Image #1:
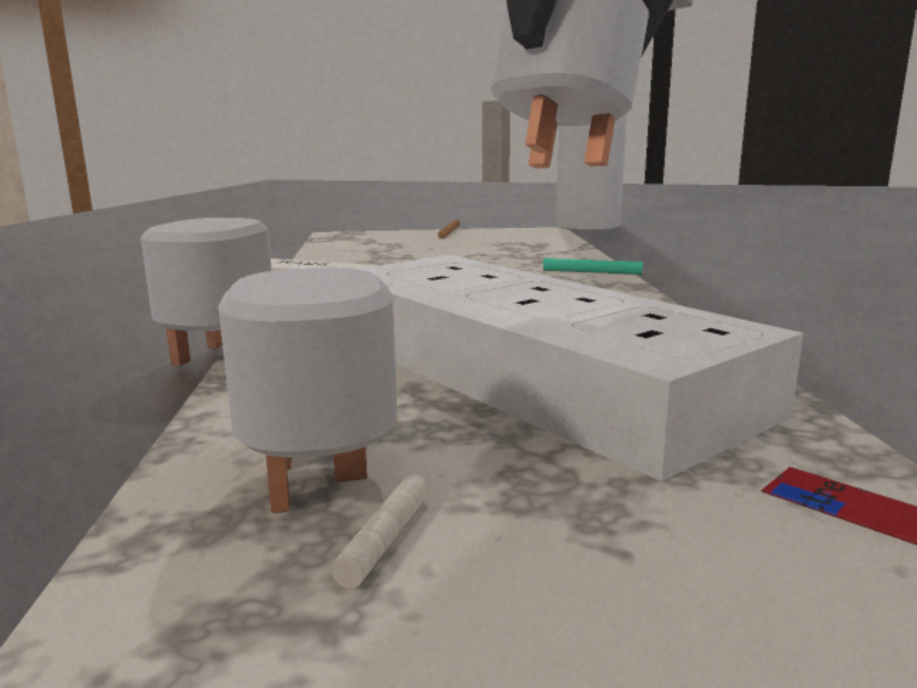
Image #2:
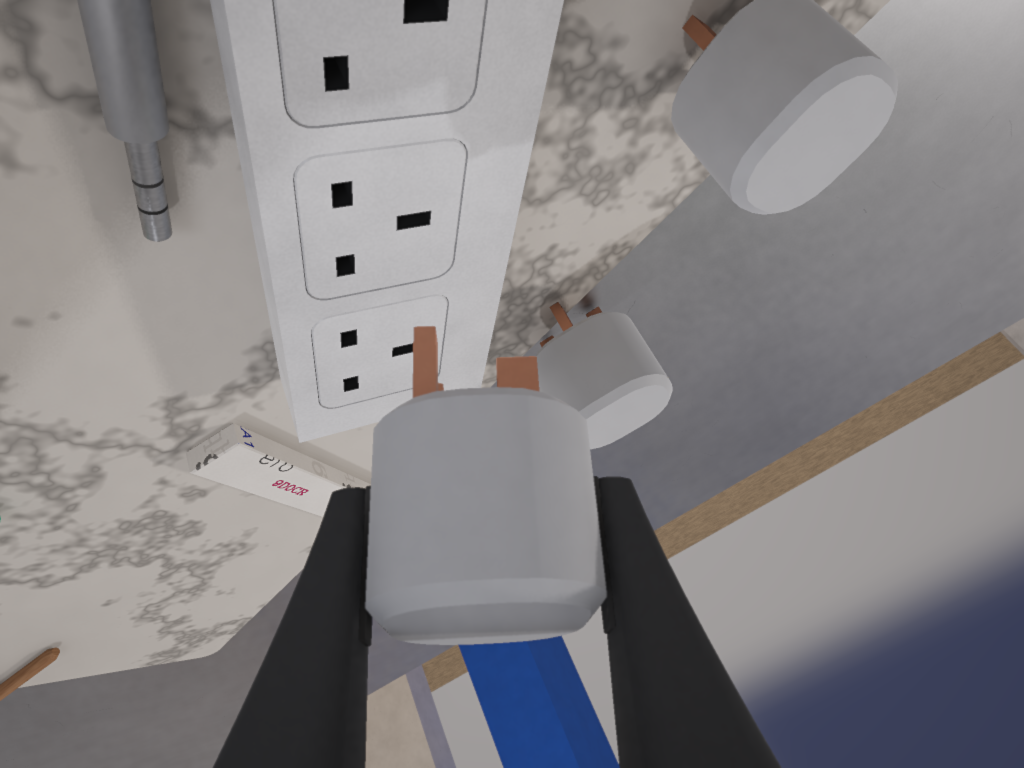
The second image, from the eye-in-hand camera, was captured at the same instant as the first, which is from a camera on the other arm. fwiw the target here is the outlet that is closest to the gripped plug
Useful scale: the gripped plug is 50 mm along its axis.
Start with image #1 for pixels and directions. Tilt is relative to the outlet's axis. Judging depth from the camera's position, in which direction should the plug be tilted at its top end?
Toward the camera's position

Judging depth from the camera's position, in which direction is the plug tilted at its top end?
Away from the camera's position

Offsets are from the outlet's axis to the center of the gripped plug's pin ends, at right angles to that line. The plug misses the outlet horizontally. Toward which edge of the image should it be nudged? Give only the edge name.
left

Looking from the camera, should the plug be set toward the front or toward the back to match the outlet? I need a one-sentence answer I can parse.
It should be set toward the back.

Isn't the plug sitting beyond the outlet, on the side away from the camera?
No

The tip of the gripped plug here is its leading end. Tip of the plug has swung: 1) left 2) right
1
